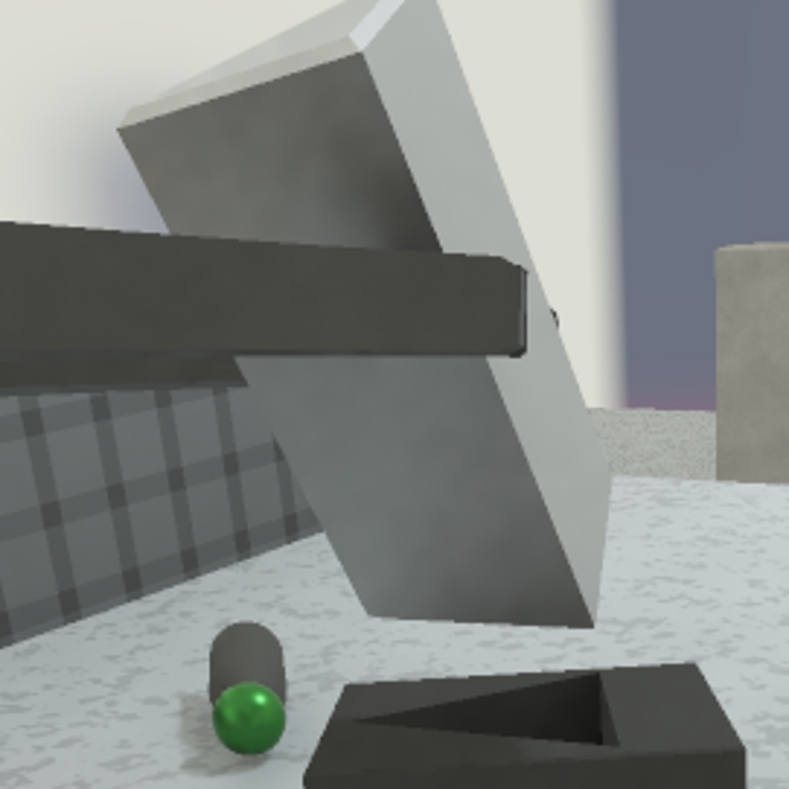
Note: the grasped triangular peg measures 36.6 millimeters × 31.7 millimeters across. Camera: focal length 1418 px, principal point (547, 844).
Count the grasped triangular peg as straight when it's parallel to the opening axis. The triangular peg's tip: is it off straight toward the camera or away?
Away, by 18°.
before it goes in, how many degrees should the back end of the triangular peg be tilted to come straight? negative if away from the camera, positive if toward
-18°
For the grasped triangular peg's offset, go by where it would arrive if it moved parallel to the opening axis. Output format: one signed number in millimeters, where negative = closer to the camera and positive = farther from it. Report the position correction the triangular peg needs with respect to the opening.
-2
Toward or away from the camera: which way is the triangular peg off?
Away from the camera
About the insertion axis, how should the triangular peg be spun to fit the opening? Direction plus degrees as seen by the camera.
CCW 11°
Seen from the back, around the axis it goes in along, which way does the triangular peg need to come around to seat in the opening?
Counterclockwise
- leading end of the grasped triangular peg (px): (526, 578)
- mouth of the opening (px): (522, 711)
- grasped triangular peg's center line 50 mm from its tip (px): (349, 165)
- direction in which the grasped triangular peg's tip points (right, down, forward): [0.35, 0.73, 0.58]
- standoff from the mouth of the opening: 16 mm
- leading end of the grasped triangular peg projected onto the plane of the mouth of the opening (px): (534, 706)
